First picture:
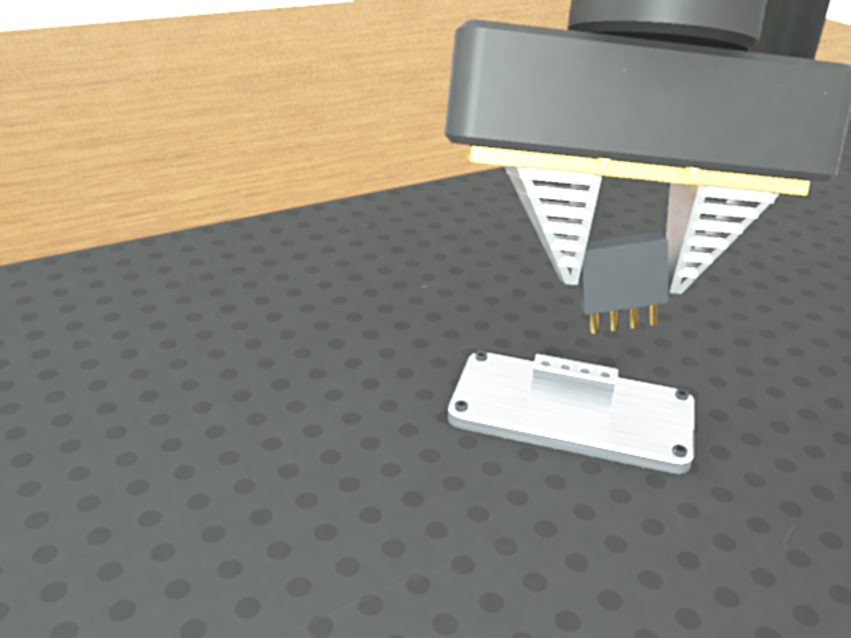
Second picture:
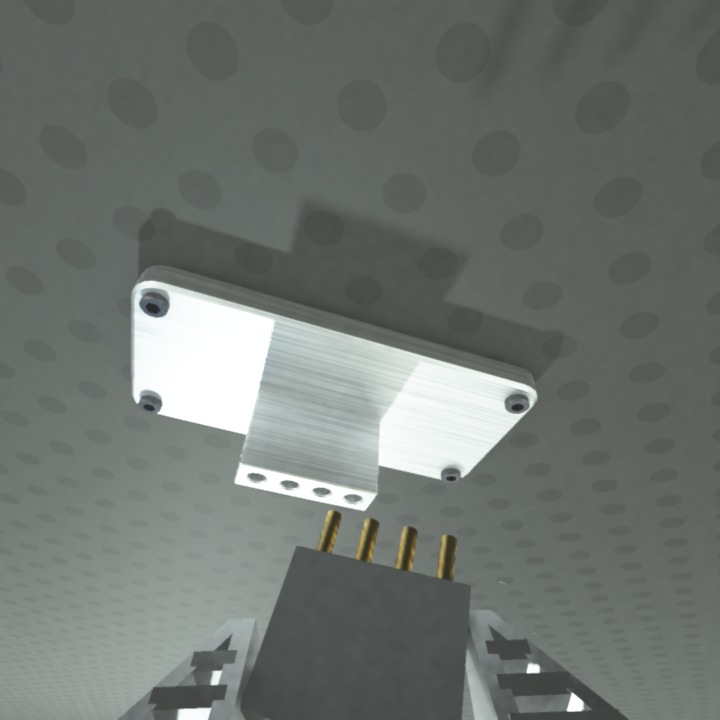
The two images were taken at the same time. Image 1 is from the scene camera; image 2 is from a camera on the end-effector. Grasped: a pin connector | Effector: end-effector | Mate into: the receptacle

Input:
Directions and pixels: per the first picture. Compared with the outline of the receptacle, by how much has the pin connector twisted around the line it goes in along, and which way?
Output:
Anticlockwise, 19°.

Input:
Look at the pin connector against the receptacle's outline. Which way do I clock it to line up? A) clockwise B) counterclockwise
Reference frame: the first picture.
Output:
A

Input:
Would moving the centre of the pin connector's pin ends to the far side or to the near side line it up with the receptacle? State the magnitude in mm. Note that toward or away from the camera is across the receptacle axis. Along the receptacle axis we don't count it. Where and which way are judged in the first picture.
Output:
15.9 mm to the near side

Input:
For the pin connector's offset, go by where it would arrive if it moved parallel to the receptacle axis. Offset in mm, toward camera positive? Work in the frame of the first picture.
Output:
-15.9 mm

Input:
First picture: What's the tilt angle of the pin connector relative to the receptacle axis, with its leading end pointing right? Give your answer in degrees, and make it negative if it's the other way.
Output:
11

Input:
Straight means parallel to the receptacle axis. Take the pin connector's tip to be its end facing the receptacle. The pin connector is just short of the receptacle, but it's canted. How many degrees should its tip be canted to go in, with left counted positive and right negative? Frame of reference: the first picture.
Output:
+11°

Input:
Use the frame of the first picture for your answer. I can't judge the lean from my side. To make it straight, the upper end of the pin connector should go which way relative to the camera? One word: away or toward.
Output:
toward
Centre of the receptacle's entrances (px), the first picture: (575, 367)
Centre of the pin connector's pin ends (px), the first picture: (624, 327)
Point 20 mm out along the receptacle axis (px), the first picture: (582, 326)
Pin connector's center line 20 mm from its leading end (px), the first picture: (623, 283)
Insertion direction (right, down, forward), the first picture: [-0.03, 0.84, 0.54]
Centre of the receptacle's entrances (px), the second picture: (305, 489)
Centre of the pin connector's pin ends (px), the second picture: (390, 526)
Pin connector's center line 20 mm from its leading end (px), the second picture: (370, 625)
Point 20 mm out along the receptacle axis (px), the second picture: (293, 573)
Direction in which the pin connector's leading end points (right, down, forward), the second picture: [0.23, -0.64, 0.74]
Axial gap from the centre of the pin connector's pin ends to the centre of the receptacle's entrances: 13.0 mm
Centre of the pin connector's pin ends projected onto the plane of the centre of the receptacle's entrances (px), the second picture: (392, 471)
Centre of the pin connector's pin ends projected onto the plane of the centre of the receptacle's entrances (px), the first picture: (619, 353)

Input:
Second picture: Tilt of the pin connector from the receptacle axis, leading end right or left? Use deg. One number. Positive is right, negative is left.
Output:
10

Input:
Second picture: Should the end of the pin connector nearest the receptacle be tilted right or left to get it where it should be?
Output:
left

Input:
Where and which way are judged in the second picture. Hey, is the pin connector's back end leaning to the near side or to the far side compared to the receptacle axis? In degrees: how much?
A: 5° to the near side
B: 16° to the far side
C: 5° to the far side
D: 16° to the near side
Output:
A
